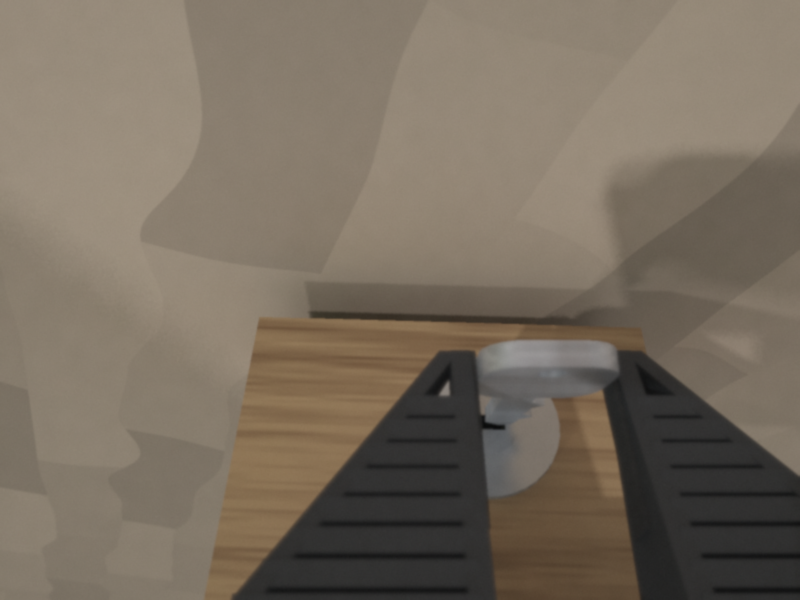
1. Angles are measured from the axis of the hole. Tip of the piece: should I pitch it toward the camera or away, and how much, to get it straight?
Toward, 15°
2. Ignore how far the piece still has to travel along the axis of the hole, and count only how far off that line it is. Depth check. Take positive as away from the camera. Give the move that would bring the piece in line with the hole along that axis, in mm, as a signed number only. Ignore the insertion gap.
-2
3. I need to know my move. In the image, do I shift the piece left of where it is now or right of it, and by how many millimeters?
Left of it, 4 mm
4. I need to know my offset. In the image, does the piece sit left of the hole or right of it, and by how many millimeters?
Right of it, 4 mm
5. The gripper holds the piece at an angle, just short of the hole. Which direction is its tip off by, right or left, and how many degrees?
Left, 5 degrees
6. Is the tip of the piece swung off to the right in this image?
No.
